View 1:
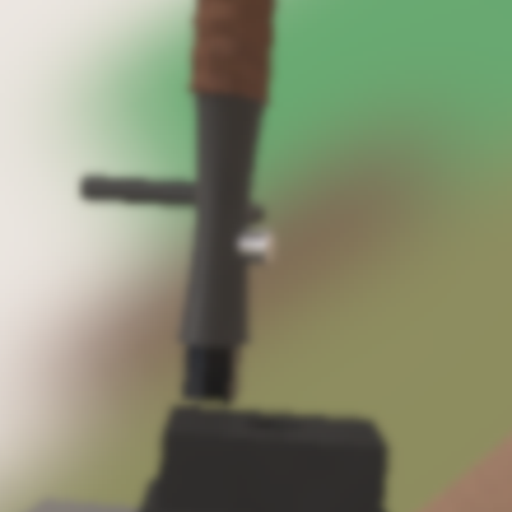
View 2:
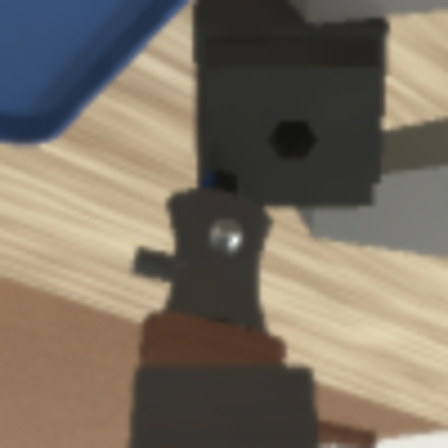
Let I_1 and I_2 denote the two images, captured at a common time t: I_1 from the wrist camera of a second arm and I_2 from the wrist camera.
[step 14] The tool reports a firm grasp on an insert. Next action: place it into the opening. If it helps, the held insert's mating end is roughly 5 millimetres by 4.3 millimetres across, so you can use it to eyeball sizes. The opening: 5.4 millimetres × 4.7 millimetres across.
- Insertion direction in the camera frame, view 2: [0.00, -0.59, 0.81]

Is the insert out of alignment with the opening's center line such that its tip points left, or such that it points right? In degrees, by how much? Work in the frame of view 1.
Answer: Right, 1°
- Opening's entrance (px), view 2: [292, 139]

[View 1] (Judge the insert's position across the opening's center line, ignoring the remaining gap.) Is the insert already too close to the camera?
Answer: No

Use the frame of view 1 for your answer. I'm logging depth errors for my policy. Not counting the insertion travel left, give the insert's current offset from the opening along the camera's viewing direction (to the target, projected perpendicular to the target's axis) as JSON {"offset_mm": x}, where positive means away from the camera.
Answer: {"offset_mm": 8}
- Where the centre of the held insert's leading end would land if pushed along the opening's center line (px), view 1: [209, 408]
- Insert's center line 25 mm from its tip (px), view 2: [214, 333]

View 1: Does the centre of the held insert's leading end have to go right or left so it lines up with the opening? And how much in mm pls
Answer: Right, 6 mm

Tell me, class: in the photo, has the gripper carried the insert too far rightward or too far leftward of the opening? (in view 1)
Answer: It has carried it too far leftward.
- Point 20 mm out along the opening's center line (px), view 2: [301, 248]
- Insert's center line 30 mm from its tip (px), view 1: [233, 53]
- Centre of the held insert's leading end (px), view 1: [209, 400]

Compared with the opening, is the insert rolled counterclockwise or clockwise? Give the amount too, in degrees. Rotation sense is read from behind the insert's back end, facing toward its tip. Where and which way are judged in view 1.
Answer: Clockwise, 16°

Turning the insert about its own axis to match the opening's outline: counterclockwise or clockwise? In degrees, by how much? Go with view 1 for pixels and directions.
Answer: Counterclockwise, 16°
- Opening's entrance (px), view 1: [274, 425]
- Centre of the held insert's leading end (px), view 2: [220, 187]
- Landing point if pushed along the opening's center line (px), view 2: [220, 183]
